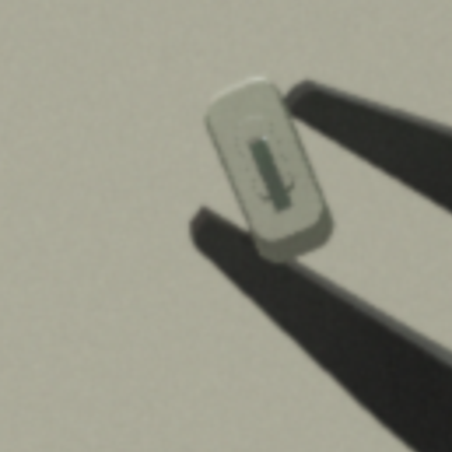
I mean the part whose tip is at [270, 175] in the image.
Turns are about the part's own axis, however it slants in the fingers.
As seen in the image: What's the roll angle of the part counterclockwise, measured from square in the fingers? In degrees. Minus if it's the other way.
-31.6
